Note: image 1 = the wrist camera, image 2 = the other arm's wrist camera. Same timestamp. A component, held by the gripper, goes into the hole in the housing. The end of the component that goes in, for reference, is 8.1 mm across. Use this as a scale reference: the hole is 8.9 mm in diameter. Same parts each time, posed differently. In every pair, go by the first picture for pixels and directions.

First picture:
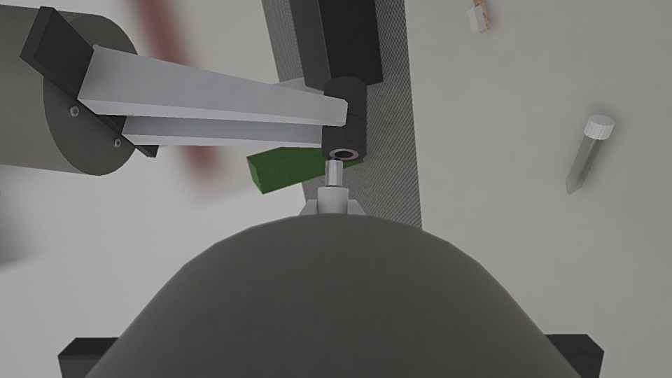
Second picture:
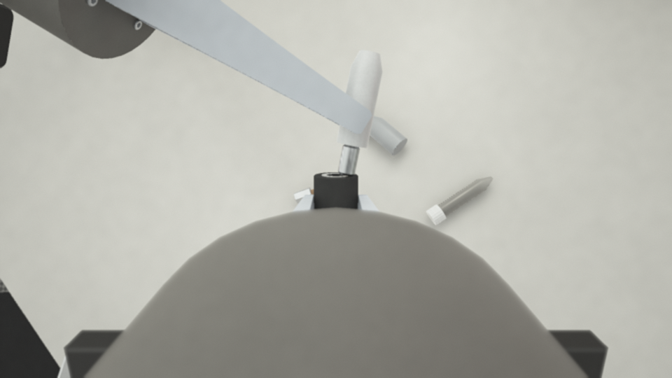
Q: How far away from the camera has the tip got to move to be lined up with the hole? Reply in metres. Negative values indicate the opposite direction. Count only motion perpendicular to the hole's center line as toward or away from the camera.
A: -0.0045

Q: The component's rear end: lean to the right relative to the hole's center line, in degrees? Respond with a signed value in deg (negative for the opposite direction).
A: -0.7

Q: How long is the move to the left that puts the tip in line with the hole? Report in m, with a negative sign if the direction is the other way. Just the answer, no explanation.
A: -0.0043
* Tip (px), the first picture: (334, 159)
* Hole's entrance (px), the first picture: (343, 154)

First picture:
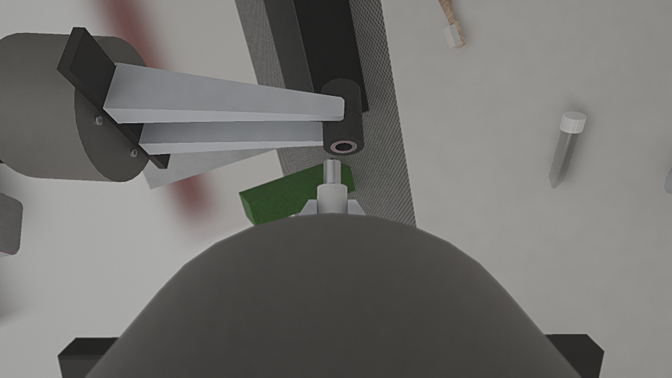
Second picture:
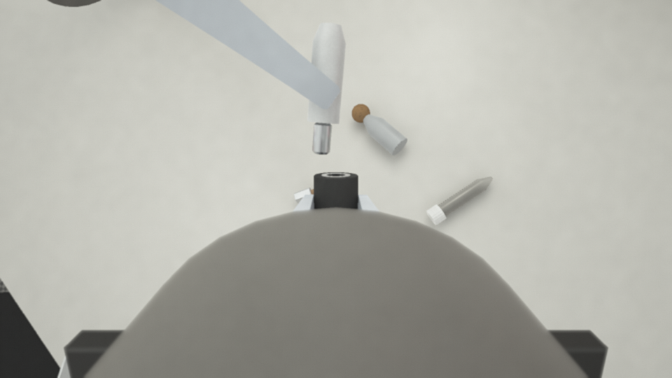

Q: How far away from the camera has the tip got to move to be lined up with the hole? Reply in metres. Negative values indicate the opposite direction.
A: 0.0070

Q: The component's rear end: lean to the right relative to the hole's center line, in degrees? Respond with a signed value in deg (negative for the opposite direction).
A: -2.1

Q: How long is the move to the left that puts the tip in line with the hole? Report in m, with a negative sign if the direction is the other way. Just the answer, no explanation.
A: -0.0061
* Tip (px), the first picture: (332, 160)
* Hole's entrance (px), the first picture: (343, 147)

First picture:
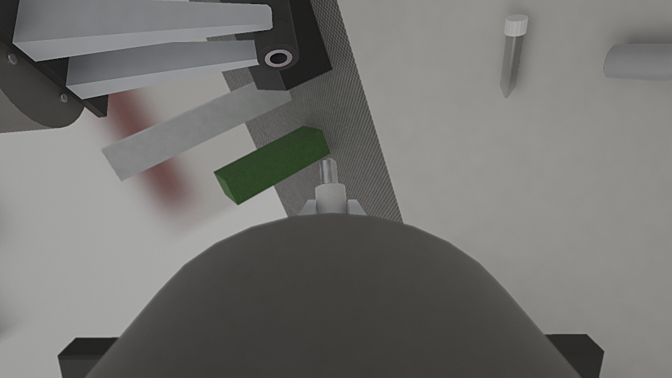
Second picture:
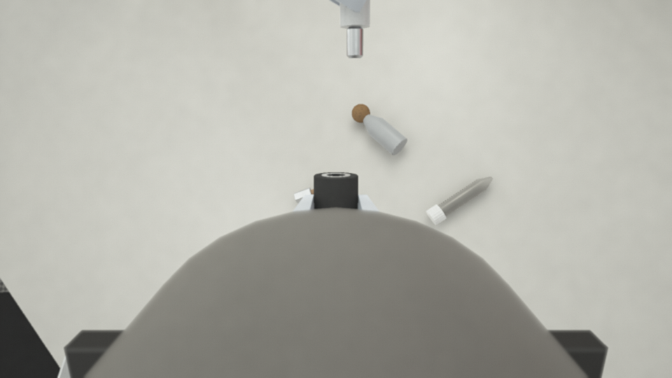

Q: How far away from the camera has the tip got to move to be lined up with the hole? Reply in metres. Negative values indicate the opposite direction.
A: -0.0093

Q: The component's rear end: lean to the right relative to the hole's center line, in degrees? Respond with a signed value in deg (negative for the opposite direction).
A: -5.7

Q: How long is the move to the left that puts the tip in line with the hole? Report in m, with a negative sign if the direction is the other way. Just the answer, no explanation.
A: 0.0143
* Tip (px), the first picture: (327, 160)
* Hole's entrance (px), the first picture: (278, 58)

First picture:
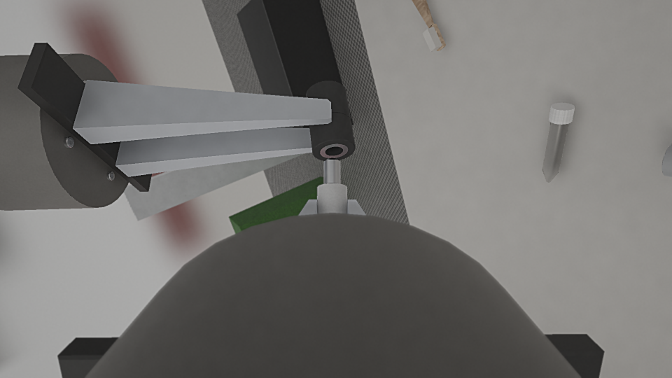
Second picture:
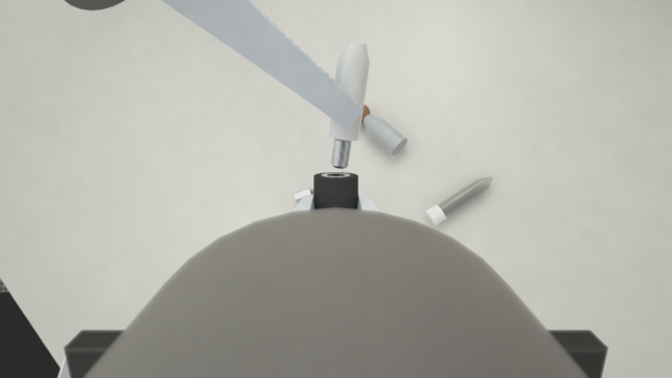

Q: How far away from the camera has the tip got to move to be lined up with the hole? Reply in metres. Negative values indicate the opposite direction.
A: -0.0015

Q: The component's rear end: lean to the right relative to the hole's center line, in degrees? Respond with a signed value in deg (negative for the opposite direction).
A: -7.2

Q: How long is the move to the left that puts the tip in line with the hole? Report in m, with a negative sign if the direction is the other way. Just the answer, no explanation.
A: -0.0015
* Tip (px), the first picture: (332, 160)
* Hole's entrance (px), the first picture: (334, 151)
